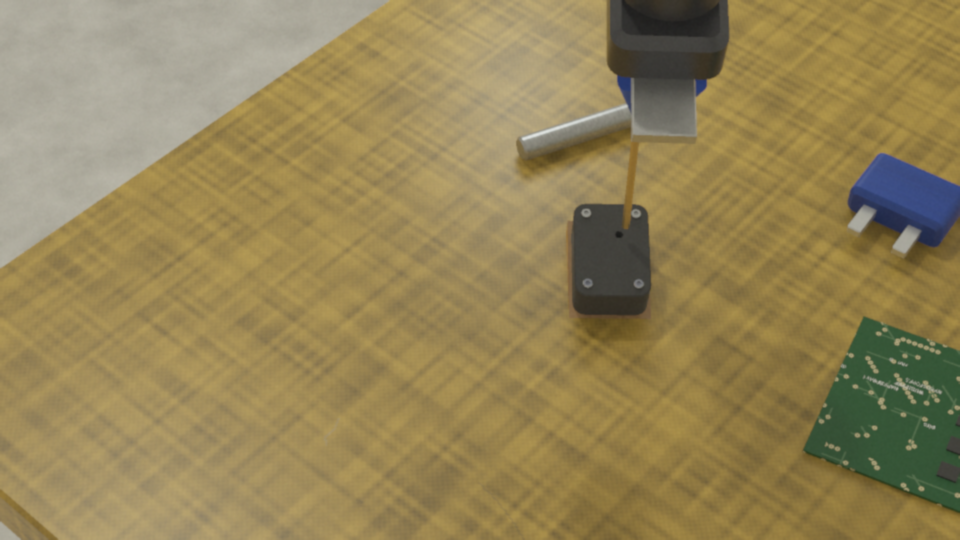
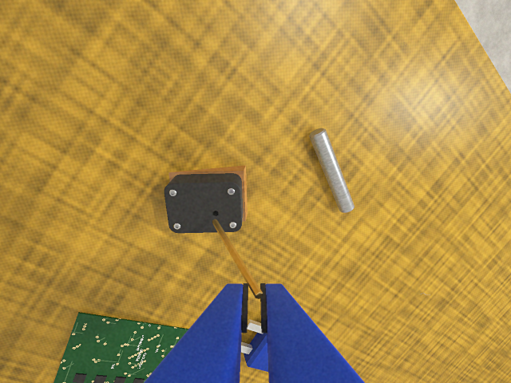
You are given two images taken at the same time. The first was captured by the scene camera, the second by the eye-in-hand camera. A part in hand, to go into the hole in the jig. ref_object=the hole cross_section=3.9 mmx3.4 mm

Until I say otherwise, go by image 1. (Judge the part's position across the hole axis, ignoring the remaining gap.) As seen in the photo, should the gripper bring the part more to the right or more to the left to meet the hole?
It should bring it more to the left.
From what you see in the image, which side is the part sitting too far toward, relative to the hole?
The right
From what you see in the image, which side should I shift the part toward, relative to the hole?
The left
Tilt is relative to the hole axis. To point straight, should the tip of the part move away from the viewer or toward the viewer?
away
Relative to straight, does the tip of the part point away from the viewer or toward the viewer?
toward
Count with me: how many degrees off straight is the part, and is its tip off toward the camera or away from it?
21 degrees, toward the camera.
